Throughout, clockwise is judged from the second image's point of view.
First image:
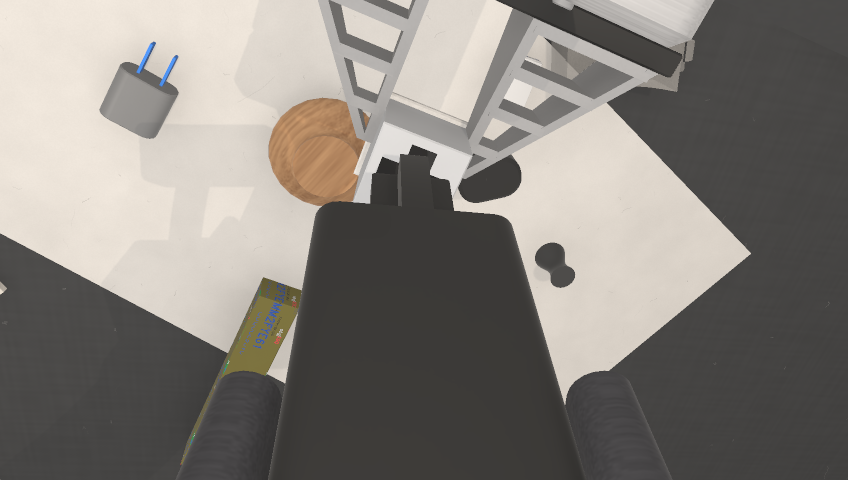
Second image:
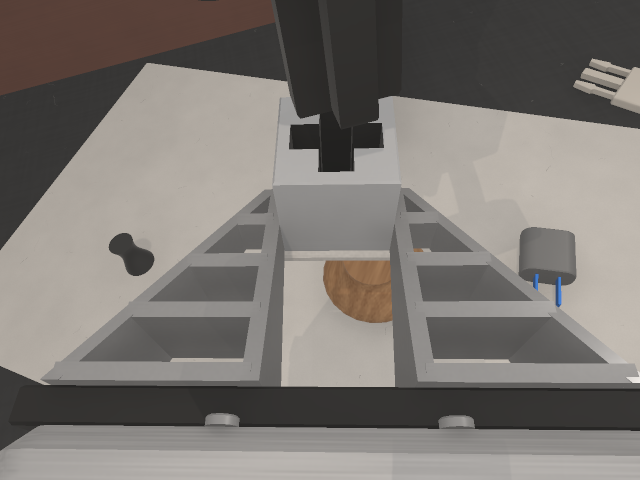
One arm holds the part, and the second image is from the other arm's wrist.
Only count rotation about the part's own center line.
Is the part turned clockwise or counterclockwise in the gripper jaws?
Clockwise
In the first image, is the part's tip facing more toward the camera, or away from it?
Away
